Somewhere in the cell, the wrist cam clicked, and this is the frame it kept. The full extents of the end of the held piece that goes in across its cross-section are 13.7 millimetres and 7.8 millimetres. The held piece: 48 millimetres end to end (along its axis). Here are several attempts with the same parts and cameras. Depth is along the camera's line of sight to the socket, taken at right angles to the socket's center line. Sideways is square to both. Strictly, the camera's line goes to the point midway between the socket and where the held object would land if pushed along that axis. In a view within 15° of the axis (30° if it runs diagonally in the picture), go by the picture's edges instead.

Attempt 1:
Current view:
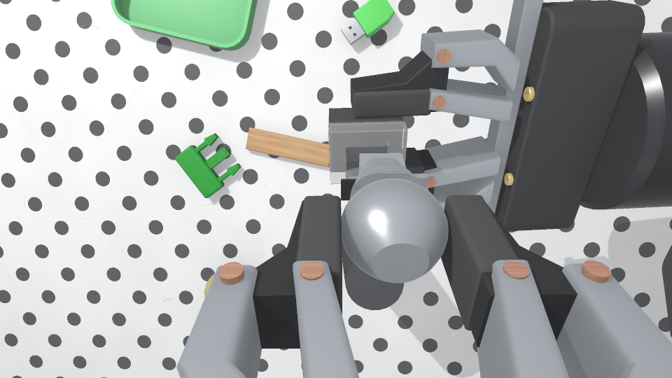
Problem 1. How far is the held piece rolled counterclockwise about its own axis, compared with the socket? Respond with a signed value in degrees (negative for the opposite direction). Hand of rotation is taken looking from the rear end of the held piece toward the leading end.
-1
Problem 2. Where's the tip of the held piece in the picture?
[379, 163]
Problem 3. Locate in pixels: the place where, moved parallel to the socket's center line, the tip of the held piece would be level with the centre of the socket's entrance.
[378, 156]
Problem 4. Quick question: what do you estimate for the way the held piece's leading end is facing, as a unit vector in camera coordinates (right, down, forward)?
[0.00, -0.53, 0.85]

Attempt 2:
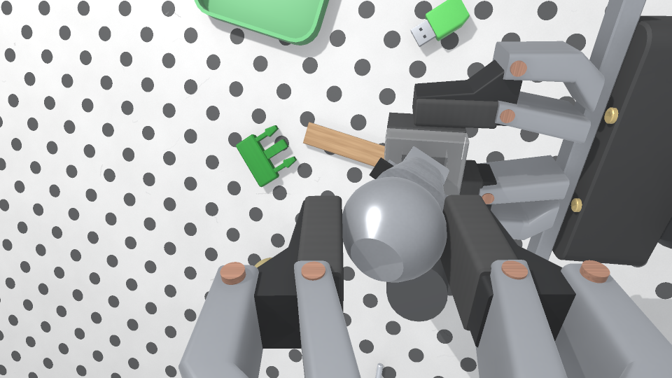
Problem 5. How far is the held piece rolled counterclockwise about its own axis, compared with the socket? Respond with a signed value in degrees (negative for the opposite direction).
-26
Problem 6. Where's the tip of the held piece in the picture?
[425, 165]
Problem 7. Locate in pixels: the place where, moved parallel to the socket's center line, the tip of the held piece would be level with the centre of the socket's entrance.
[425, 163]
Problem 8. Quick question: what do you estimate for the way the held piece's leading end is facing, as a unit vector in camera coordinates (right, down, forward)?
[0.41, -0.49, 0.77]

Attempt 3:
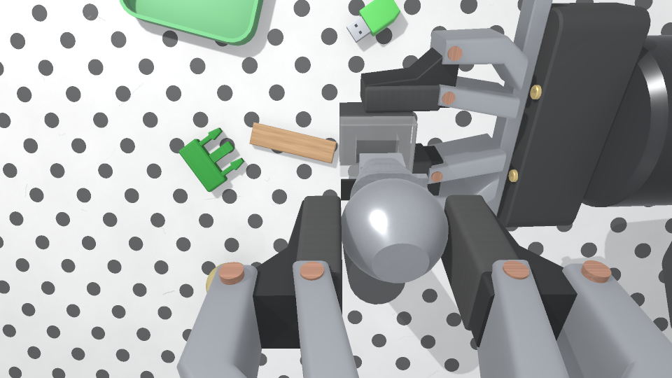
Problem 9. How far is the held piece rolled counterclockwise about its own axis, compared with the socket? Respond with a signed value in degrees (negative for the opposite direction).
0
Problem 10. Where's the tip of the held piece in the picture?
[379, 163]
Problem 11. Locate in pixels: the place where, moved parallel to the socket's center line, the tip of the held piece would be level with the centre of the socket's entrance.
[377, 151]
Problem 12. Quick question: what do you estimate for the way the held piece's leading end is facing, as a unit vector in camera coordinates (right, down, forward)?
[0.00, -0.53, 0.85]

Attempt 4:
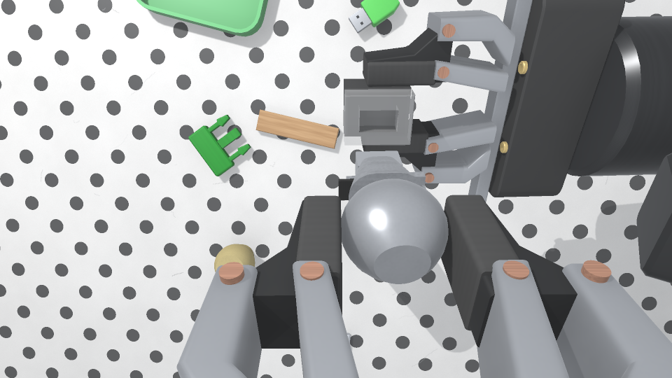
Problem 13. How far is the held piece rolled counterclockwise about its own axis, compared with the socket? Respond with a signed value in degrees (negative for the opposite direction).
0
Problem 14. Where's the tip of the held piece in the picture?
[375, 161]
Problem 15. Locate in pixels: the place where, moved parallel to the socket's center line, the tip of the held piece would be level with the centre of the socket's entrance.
[369, 129]
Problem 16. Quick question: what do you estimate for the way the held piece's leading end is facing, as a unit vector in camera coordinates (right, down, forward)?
[-0.04, -0.55, 0.84]

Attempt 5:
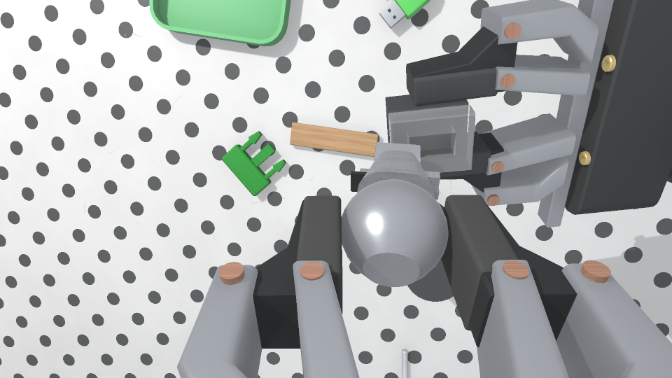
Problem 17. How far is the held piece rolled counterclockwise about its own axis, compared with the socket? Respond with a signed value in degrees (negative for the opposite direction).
-7
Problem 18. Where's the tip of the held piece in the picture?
[397, 153]
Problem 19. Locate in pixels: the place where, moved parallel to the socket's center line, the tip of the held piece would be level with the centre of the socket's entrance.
[396, 150]
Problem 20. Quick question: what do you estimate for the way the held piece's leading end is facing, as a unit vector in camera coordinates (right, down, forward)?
[0.15, -0.62, 0.77]

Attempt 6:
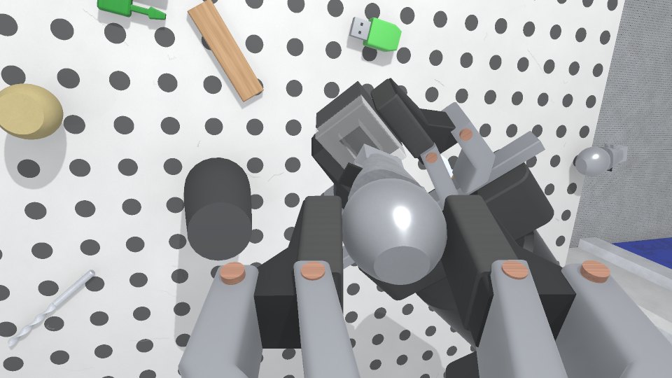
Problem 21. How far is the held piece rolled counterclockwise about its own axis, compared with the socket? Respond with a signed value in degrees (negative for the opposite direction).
+26
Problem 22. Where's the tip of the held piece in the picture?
[376, 160]
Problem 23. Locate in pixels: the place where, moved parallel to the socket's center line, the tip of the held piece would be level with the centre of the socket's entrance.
[373, 147]
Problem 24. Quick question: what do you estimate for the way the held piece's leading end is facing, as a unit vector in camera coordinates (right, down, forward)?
[-0.03, -0.56, 0.83]

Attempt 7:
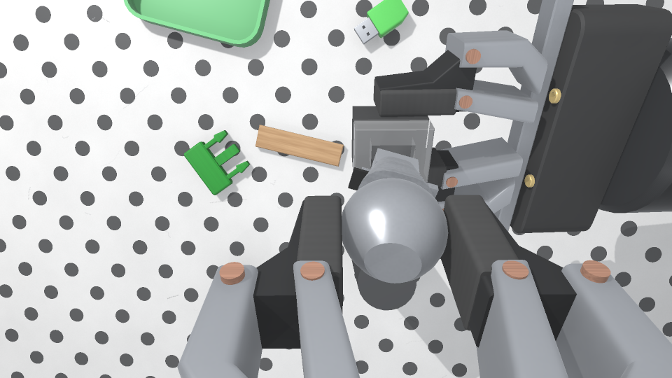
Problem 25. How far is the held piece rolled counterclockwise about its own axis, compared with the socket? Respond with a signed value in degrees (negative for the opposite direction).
-14
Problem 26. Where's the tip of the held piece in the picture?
[394, 163]
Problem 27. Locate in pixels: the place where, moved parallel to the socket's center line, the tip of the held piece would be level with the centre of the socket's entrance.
[392, 156]
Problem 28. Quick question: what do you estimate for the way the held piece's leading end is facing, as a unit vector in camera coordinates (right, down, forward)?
[0.13, -0.52, 0.84]

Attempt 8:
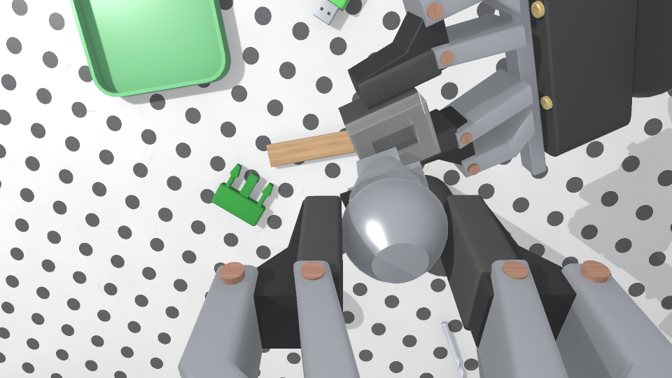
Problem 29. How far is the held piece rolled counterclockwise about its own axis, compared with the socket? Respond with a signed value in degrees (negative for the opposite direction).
-1
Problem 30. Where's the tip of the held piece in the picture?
[379, 163]
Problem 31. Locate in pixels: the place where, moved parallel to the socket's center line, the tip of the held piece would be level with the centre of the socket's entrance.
[378, 161]
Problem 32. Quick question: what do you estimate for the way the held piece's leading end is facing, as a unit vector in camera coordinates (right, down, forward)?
[0.00, -0.53, 0.85]
